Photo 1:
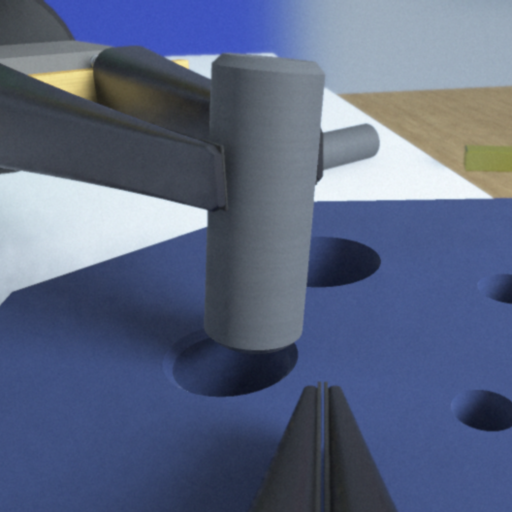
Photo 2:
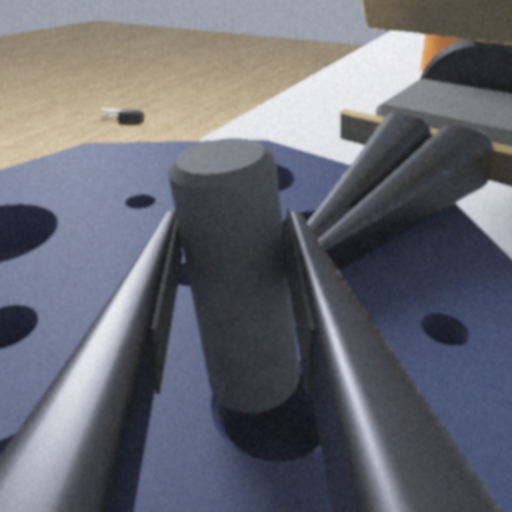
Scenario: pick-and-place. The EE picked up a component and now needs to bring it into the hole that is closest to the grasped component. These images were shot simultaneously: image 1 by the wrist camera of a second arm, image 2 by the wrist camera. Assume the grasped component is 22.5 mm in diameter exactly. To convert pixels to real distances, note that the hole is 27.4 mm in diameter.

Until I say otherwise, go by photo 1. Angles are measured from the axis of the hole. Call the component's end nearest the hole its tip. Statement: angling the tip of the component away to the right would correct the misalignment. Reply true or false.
true

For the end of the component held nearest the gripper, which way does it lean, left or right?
right

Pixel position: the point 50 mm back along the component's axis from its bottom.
(266, 113)

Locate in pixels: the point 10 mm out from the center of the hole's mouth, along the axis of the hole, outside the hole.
(228, 319)

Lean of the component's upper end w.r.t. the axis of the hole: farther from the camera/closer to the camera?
Farther

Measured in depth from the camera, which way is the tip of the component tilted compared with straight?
Toward the camera

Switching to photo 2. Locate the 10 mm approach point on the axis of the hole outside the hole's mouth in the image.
(275, 371)

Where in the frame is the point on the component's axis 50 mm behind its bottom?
(227, 200)

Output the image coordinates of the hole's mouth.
(274, 403)

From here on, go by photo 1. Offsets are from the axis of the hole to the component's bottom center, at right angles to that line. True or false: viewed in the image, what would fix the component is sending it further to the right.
False

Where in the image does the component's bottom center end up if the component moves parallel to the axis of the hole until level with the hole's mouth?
(254, 352)

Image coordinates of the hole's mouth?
(231, 356)

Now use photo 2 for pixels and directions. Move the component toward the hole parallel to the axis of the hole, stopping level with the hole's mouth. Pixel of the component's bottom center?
(254, 394)

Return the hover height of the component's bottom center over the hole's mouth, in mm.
4.9 mm

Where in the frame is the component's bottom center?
(254, 379)

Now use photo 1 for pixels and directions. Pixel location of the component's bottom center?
(253, 335)
